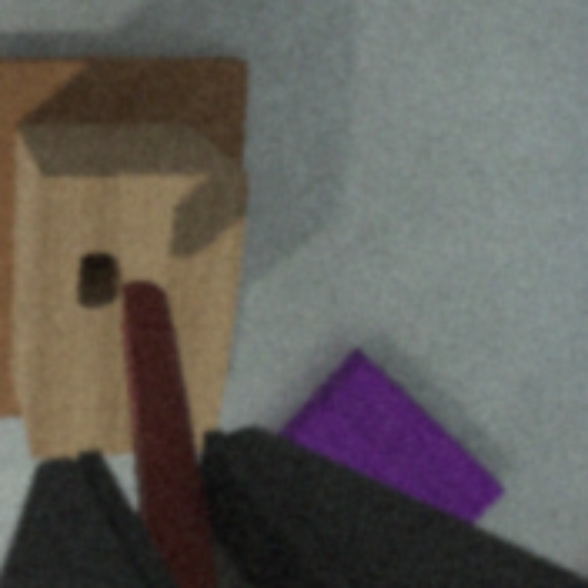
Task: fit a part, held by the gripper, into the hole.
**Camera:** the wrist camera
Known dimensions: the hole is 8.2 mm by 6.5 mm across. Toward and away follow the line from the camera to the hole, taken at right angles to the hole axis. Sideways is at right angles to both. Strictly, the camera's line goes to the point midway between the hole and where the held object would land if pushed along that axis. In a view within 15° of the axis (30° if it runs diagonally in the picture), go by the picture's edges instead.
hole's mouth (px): (96, 280)
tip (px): (139, 307)
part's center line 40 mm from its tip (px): (166, 524)
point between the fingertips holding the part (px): (146, 507)
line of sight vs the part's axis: 30 degrees
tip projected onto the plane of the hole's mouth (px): (123, 279)
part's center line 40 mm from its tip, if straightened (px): (236, 494)

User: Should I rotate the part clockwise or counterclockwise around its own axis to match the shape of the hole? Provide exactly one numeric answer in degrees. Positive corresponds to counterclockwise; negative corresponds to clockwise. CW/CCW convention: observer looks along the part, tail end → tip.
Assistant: -3

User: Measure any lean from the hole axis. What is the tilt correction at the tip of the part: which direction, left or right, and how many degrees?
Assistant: Left, 10°

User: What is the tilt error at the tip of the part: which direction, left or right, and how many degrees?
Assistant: Right, 10°

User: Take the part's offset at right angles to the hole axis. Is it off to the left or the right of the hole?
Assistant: right
